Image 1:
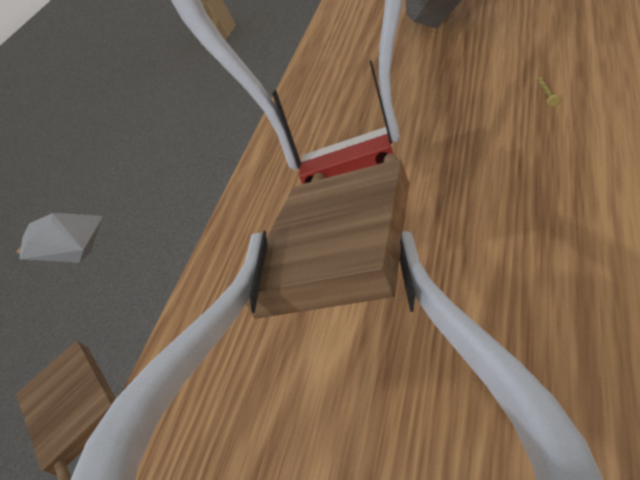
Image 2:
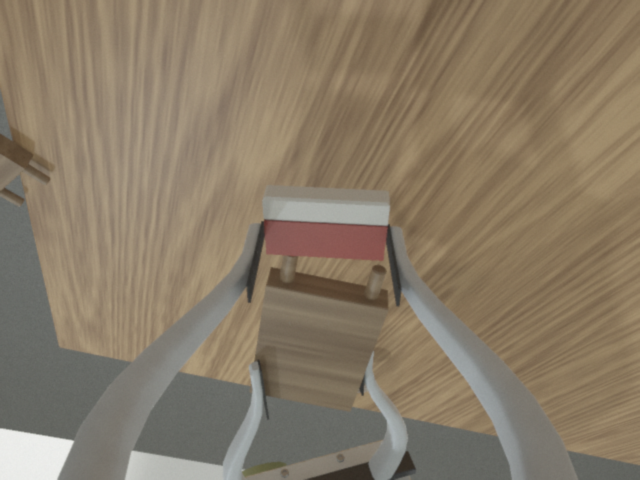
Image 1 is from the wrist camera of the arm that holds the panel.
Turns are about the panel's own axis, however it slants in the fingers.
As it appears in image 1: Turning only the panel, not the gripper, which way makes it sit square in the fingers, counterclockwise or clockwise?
Clockwise
